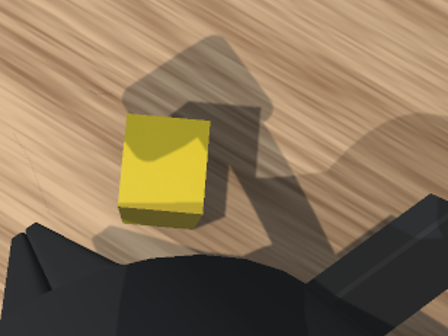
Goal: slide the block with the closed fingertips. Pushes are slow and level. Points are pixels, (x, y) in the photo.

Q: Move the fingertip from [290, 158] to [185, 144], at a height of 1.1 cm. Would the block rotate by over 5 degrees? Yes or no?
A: Yes

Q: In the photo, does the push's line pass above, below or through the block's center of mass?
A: Above it

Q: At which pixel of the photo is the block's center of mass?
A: [162, 176]

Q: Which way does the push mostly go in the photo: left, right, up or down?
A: left
